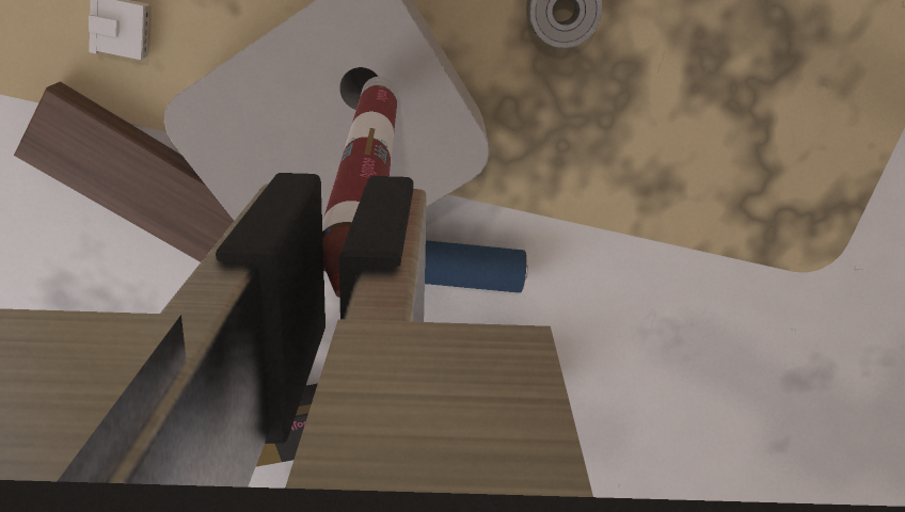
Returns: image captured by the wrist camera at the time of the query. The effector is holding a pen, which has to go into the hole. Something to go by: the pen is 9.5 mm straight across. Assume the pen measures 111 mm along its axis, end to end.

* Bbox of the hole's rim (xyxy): [339, 67, 383, 110]

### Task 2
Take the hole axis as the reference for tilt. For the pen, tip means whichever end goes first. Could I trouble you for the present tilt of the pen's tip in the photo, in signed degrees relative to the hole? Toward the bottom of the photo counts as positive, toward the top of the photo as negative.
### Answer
-2°

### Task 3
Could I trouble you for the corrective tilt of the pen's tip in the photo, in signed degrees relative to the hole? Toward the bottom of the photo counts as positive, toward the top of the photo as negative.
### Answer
+2°
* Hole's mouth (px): (361, 89)

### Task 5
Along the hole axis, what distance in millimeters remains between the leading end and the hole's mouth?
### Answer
Unclear from nearly end-on: about 0 to 16 mm. A side view would settle it.

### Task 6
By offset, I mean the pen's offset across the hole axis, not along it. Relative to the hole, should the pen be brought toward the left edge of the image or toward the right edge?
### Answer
It should be brought toward the left edge.
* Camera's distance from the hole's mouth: 21.0 cm
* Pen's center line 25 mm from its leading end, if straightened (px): (372, 115)
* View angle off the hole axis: 13°
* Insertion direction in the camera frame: [-0.02, -0.40, 0.92]
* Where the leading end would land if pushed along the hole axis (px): (381, 89)
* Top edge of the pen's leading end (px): (379, 79)

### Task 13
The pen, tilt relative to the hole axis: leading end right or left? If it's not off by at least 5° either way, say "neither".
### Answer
neither
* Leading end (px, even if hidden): (380, 93)
